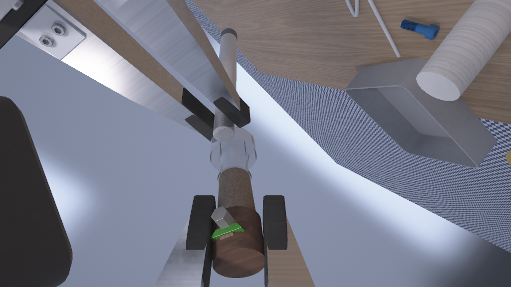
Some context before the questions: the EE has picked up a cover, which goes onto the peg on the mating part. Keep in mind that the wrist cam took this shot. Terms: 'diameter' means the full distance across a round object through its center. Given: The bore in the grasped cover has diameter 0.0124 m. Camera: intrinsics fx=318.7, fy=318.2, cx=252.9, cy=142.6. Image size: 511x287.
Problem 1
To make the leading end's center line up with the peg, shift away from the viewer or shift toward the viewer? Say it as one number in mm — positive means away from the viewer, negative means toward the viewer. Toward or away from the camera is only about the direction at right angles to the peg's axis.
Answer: +5.1
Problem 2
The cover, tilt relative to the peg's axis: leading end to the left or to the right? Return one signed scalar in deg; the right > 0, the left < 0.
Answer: -2.6
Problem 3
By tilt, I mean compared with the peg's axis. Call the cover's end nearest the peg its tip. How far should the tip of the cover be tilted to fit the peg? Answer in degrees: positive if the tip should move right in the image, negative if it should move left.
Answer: +2.6°
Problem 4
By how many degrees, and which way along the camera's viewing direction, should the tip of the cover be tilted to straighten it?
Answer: 5.6° toward the camera
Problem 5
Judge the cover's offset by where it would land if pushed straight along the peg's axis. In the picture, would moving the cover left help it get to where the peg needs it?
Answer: Yes
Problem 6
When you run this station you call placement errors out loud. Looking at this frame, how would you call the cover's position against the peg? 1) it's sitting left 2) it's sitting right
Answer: 2
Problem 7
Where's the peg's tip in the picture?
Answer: (223, 134)
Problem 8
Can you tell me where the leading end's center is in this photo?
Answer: (232, 144)
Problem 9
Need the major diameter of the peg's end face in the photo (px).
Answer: 22 px
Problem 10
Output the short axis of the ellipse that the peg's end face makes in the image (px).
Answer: 16 px
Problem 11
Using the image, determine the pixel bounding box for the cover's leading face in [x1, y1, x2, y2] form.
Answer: [210, 126, 254, 161]
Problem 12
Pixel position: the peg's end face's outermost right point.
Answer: (234, 134)
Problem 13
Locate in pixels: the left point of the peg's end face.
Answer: (212, 133)
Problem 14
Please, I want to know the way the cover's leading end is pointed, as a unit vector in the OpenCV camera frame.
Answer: [-0.09, -0.62, 0.78]
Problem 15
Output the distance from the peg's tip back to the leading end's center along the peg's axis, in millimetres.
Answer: 12.9 mm
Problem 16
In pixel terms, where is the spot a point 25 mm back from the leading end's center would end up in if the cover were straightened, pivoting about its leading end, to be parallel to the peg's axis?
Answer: (231, 184)
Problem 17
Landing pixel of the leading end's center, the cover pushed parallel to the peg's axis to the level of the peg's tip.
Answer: (233, 127)
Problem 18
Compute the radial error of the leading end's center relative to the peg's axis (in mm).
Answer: 7.0 mm
